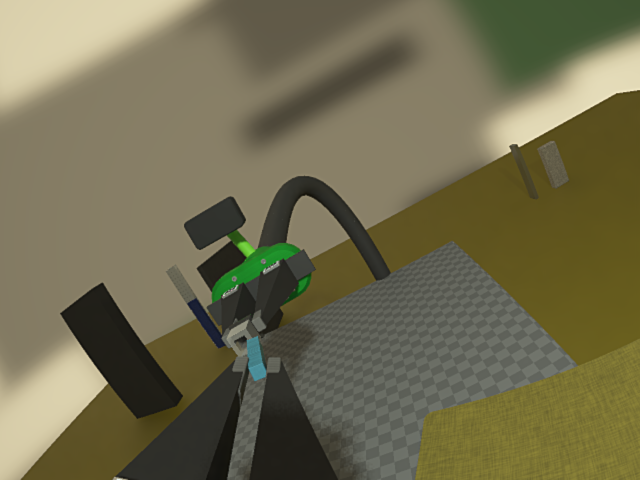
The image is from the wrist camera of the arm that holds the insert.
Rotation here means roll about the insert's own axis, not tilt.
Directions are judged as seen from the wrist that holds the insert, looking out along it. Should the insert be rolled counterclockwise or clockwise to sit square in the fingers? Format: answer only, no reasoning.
clockwise
